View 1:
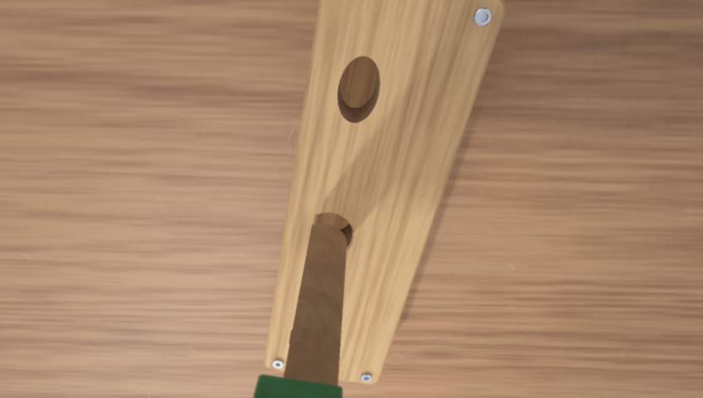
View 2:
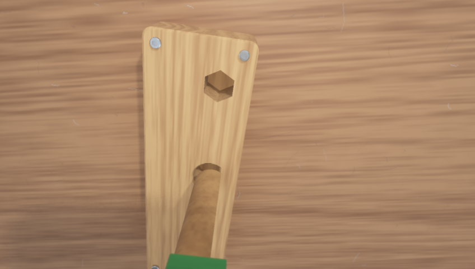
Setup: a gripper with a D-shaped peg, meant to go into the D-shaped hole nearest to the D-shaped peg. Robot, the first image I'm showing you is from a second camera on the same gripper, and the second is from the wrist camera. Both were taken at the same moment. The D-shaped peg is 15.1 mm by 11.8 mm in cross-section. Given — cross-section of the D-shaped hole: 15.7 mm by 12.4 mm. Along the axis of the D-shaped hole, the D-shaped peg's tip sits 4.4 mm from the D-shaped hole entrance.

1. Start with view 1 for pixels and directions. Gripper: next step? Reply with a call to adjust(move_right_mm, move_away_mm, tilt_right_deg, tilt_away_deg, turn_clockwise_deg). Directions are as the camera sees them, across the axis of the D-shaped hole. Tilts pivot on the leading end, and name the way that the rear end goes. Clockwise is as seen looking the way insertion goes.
adjust(1.4, -0.2, 0, -5, 0)
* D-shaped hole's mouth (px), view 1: (328, 235)
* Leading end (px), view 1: (322, 242)
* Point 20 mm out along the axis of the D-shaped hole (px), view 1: (323, 274)
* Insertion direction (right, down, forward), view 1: [0.02, -0.47, 0.88]
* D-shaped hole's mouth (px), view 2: (208, 177)
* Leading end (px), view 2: (210, 183)
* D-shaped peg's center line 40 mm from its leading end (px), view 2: (199, 246)
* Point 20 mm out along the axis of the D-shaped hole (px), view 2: (203, 205)
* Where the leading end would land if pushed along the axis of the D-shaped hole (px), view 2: (211, 177)
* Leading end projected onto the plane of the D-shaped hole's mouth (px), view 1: (323, 235)
